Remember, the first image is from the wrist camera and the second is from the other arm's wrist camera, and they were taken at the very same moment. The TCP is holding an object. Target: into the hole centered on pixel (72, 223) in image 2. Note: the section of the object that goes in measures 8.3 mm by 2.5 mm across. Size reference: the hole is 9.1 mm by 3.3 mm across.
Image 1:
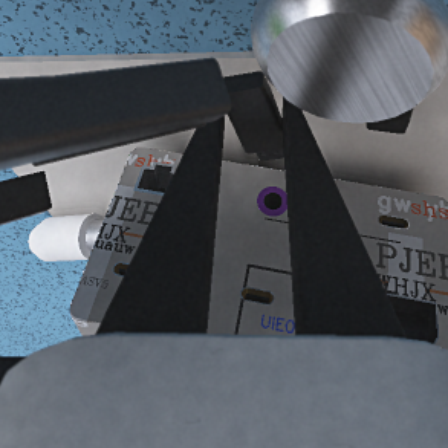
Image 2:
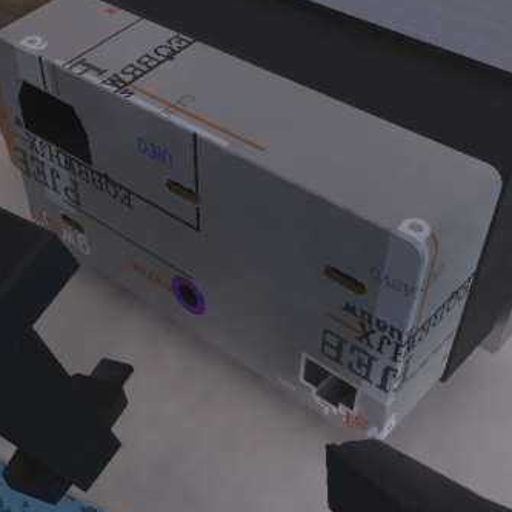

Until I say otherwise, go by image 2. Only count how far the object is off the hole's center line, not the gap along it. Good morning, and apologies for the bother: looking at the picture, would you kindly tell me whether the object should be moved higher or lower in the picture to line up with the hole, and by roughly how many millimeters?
Higher, by 31.4 mm

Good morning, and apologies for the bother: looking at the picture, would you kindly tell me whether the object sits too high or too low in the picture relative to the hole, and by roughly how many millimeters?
Too low, by 31.4 mm

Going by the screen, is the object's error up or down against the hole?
The error is down on the screen.

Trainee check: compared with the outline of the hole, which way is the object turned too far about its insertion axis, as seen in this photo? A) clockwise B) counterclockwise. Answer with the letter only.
B

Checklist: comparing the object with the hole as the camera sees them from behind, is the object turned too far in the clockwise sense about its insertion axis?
No

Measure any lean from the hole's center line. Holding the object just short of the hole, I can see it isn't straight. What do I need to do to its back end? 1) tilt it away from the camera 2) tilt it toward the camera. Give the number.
1

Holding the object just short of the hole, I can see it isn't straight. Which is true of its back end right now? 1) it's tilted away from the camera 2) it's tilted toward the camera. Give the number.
2

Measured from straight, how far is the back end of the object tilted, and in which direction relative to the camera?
11°, toward the camera

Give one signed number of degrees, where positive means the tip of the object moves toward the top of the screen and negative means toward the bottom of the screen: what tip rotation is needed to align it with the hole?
-11

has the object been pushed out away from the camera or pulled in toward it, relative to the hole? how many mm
pulled in toward the camera, 23.9 mm

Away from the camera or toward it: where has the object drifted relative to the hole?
Toward it
